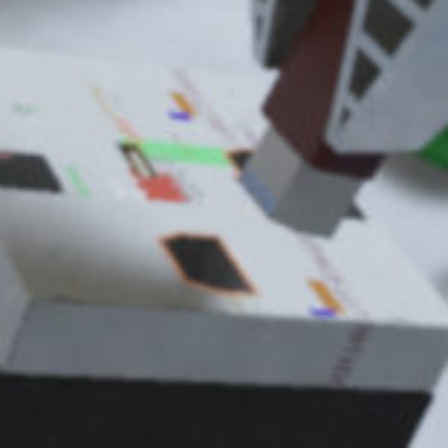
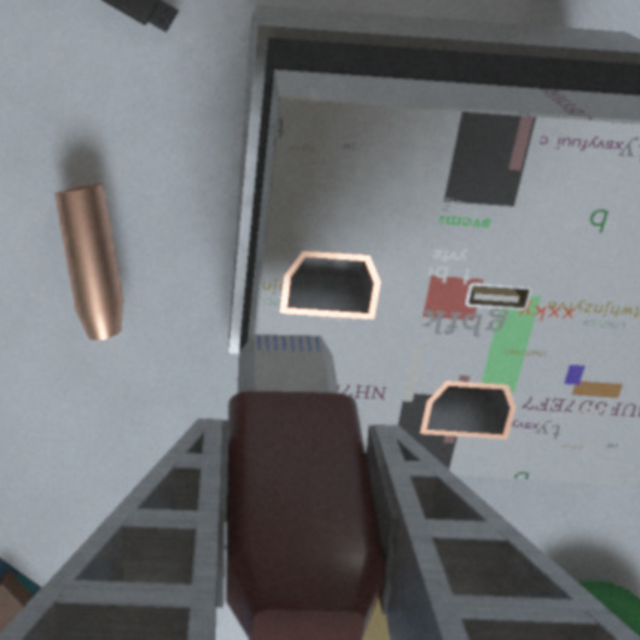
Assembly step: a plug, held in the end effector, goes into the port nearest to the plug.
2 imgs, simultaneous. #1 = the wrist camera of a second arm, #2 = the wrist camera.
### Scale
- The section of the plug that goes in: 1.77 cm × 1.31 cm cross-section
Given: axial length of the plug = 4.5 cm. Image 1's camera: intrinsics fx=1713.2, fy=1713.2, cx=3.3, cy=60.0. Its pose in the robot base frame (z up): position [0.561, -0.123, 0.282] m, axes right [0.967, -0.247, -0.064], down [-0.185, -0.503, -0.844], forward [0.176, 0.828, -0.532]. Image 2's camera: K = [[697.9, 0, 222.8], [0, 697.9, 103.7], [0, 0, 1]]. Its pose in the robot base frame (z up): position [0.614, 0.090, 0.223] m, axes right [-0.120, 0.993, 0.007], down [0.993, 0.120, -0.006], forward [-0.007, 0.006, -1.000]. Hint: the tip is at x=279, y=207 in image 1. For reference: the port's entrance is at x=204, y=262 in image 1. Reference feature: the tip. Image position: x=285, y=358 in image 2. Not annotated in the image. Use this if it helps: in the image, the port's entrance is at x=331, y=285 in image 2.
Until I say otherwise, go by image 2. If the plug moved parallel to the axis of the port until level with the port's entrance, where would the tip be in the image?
x=279, y=292
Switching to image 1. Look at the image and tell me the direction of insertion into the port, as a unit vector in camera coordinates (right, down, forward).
[-0.29, 0.86, 0.42]
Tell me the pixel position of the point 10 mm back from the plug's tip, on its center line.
x=305, y=161
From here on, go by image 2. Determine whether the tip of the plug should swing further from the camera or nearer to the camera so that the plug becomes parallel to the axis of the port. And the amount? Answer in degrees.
Further, 7.9 degrees
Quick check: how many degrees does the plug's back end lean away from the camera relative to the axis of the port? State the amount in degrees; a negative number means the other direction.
7.9
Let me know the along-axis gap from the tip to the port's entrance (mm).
21 mm
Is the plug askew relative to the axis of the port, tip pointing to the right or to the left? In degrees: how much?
Right, 0.9 degrees
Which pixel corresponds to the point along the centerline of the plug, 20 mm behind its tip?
x=293, y=456
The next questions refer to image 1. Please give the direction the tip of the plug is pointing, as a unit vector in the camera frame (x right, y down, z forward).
[-0.40, 0.85, 0.34]
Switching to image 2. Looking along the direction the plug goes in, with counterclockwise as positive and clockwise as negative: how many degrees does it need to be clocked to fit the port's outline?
-2.8°
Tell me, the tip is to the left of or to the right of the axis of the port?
Left
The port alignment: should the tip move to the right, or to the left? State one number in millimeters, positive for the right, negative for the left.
11
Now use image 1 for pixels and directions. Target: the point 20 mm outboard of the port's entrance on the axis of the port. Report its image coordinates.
x=241, y=175
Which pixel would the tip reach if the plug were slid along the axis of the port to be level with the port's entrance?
x=240, y=298
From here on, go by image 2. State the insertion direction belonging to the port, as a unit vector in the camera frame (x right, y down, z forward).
[0.02, -0.36, 0.93]
